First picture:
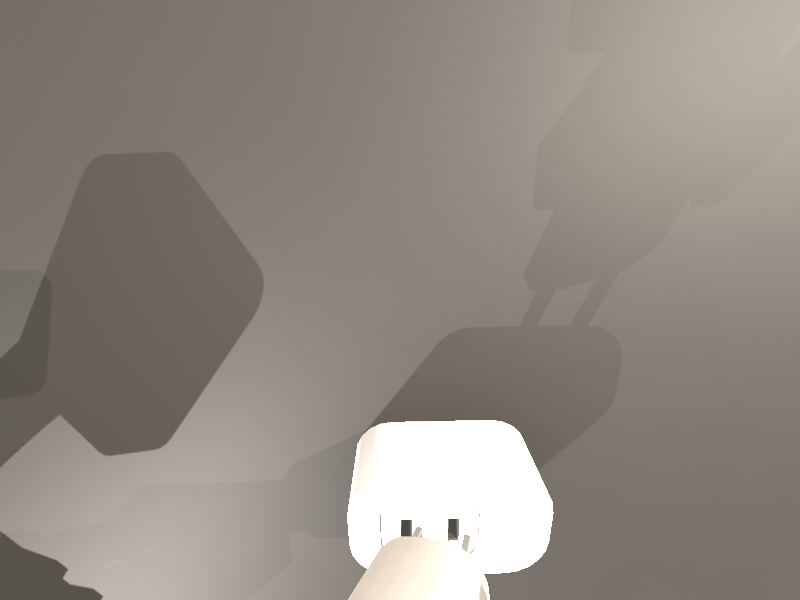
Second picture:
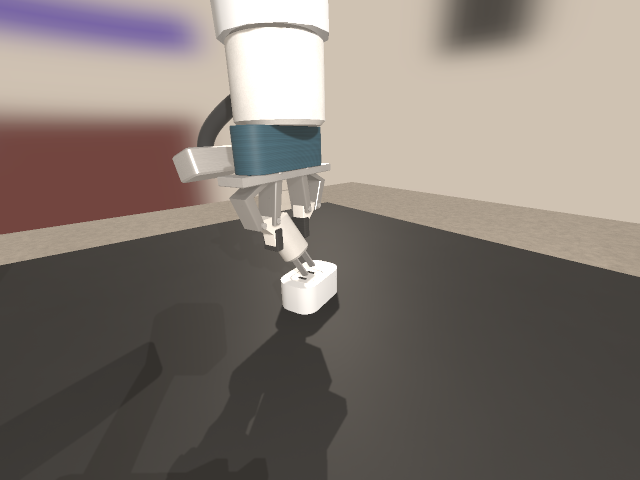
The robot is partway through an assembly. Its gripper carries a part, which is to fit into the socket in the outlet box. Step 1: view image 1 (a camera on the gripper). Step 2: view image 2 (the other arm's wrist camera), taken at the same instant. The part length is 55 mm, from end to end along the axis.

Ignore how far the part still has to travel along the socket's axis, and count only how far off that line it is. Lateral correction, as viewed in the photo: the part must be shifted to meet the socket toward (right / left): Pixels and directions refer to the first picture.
Left
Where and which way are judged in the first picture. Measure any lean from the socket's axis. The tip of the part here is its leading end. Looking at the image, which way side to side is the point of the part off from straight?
Right
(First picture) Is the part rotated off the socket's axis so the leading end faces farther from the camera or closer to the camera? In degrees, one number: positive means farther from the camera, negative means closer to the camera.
28
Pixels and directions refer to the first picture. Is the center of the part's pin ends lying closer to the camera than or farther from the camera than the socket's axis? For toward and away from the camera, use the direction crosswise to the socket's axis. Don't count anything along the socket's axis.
farther
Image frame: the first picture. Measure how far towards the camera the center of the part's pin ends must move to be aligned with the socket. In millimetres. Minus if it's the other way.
1.2
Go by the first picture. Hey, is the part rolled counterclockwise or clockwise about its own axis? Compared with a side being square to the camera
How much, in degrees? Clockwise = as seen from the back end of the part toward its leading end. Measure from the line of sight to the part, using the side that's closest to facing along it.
17 deg counterclockwise
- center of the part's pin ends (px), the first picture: (442, 543)
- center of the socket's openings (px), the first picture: (429, 530)
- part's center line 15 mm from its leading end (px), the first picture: (432, 574)
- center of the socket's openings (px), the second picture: (306, 275)
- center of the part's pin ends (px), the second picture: (309, 270)
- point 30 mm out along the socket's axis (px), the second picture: (305, 242)
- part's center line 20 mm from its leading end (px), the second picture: (296, 252)
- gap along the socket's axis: 3.1 mm
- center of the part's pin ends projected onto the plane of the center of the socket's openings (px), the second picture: (309, 274)
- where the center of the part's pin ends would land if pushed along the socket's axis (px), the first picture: (441, 532)
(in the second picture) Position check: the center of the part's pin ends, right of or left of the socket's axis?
right
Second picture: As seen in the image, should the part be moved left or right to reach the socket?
Left
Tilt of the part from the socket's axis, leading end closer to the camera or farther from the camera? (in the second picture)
closer
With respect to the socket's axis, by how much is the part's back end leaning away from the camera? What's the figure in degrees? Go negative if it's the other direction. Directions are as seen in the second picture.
3
